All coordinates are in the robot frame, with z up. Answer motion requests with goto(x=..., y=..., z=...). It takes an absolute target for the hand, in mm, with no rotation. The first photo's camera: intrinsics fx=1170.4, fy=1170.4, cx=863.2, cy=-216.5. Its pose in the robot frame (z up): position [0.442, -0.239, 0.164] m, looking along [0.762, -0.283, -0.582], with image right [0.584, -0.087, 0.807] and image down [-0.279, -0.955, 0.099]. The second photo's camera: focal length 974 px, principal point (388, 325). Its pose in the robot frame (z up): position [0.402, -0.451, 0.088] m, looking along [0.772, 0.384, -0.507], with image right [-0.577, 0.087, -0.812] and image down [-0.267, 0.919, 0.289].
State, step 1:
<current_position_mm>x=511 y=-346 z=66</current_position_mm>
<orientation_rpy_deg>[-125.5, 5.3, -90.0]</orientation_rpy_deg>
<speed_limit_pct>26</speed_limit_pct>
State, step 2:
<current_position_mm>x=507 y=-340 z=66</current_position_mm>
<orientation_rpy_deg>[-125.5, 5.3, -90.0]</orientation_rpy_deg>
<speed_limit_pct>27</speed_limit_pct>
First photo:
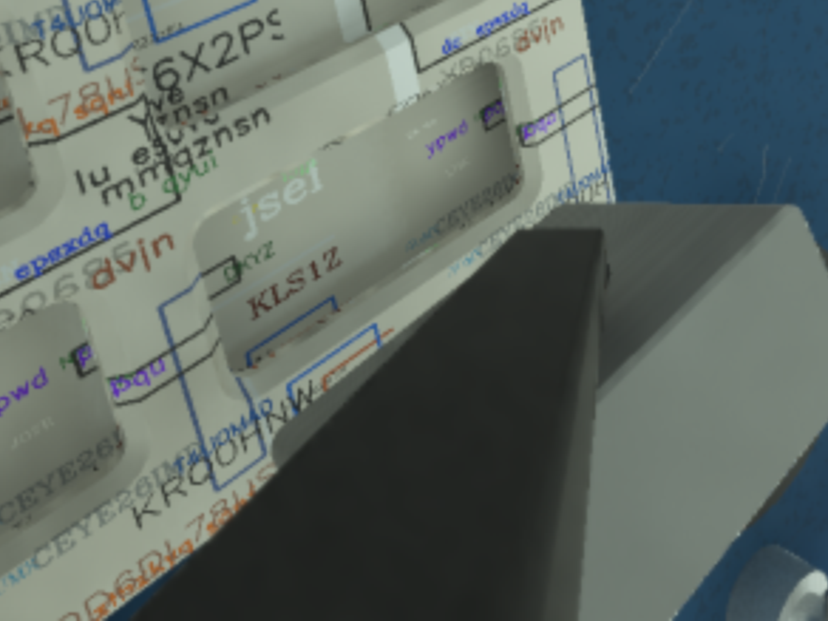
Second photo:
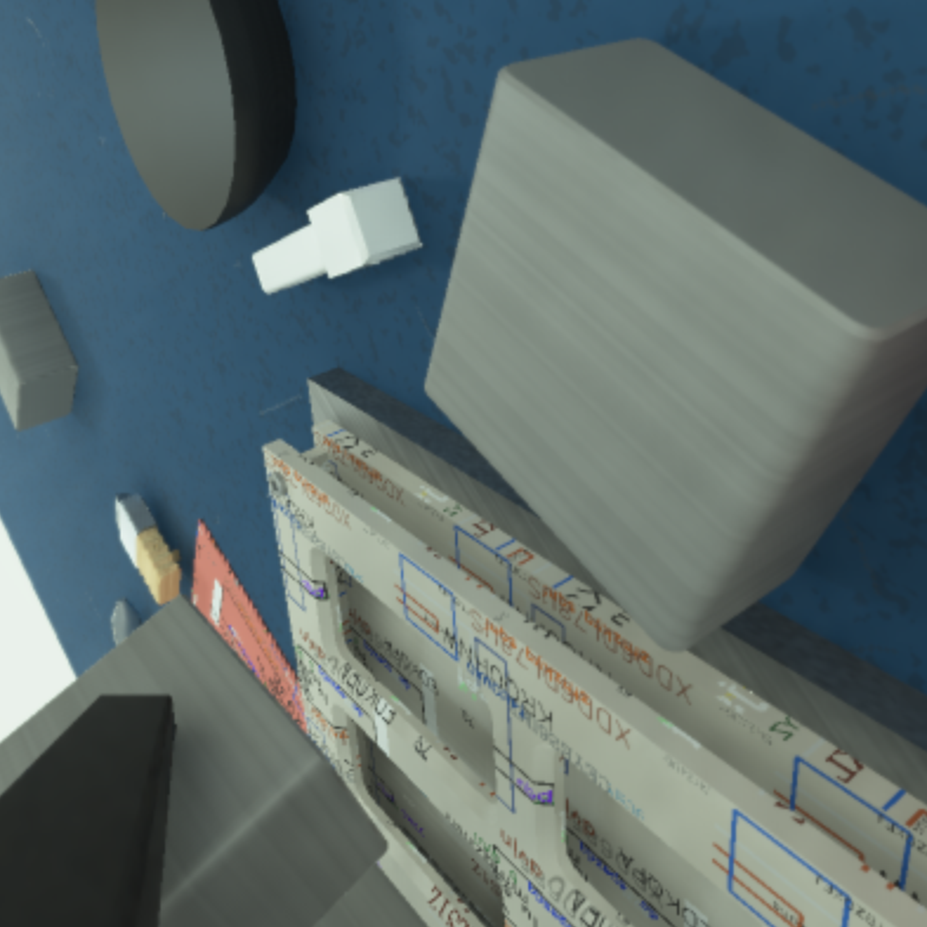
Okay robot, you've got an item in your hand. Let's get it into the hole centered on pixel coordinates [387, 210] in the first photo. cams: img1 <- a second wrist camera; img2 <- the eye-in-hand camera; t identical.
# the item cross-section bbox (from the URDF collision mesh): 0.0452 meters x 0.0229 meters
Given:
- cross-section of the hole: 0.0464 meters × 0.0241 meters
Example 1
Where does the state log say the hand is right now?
x=507 y=-340 z=66

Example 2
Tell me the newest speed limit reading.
27%

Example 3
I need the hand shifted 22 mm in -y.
goto(x=507, y=-362, z=66)

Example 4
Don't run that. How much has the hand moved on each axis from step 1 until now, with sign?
x=-4 y=6 z=0
